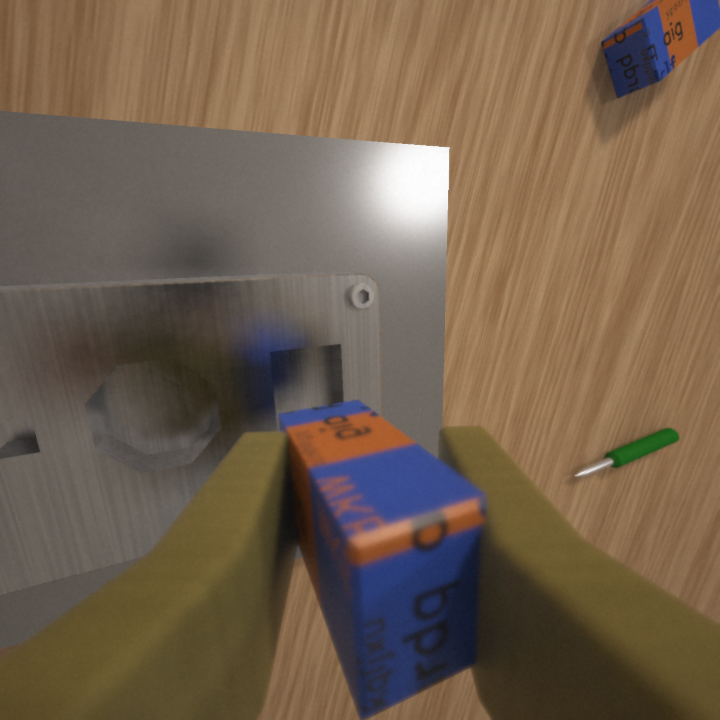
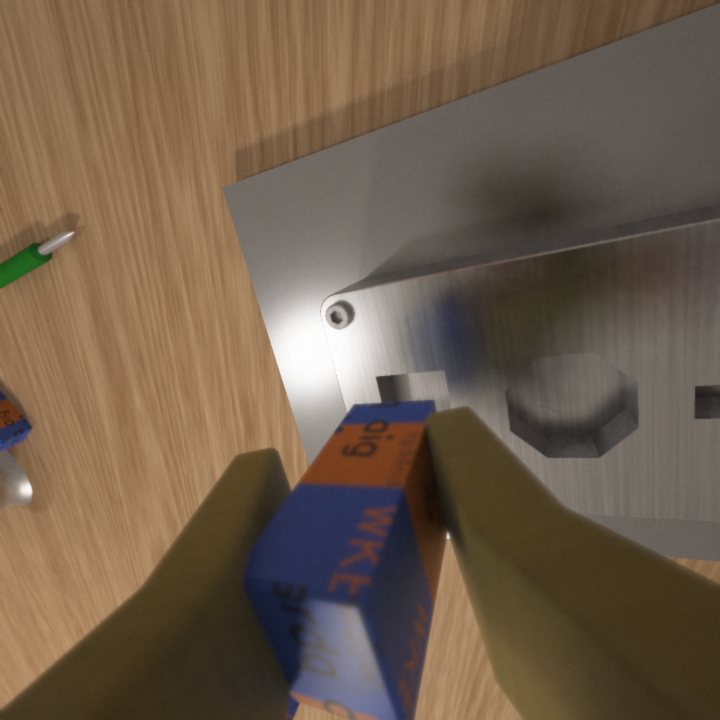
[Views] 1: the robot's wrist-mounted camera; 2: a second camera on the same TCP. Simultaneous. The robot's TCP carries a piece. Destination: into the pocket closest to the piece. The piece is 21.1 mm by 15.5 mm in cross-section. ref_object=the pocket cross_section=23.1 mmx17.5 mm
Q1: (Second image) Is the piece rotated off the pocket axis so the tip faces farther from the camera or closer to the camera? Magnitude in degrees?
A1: 3 degrees closer

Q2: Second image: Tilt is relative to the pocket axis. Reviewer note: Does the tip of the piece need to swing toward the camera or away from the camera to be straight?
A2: The tip needs to swing 3° away from the camera.

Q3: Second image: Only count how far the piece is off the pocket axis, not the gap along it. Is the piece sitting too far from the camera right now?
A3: No

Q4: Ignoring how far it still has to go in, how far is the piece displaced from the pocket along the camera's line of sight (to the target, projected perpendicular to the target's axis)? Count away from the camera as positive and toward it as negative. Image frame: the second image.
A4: -6.2 mm
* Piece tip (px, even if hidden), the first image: [322, 457]
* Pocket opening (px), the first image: [309, 393]
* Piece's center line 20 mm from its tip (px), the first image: [361, 513]
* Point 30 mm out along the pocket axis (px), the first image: [350, 445]
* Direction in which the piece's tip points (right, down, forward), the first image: [-0.37, -0.18, 0.91]
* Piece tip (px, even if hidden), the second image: [405, 448]
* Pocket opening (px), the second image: [417, 415]
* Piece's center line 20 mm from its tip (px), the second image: [372, 529]
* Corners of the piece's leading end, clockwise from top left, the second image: [359, 405], [431, 401], [450, 490], [382, 487]
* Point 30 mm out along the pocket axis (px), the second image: [383, 493]
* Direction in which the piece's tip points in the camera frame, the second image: [0.34, -0.40, 0.85]
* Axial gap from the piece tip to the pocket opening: 23.0 mm
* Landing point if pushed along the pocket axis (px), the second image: [427, 396]
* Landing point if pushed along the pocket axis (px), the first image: [297, 414]
